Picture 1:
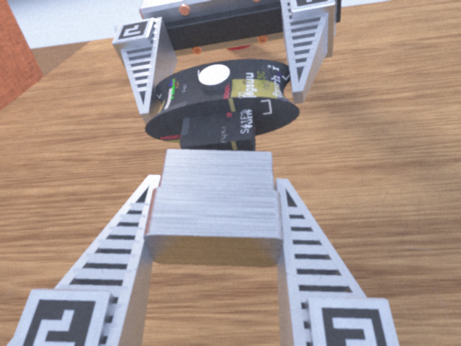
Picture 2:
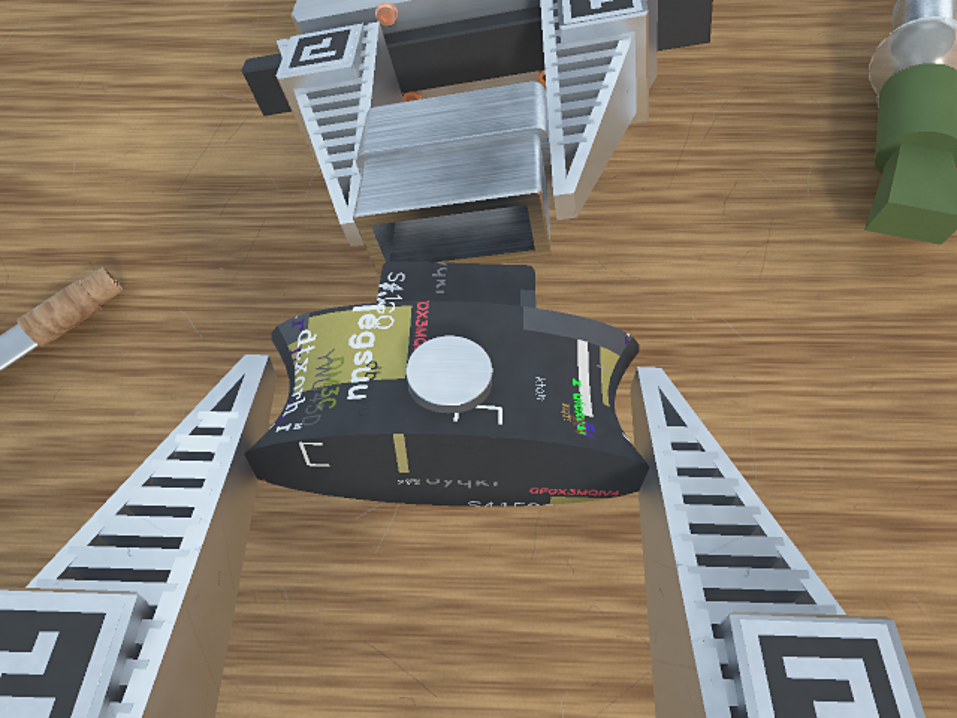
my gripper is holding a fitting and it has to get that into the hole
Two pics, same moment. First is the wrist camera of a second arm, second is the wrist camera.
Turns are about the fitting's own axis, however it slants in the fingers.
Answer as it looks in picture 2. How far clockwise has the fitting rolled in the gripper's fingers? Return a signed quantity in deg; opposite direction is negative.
0.0
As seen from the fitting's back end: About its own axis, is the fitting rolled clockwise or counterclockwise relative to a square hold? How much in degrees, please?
0.0°
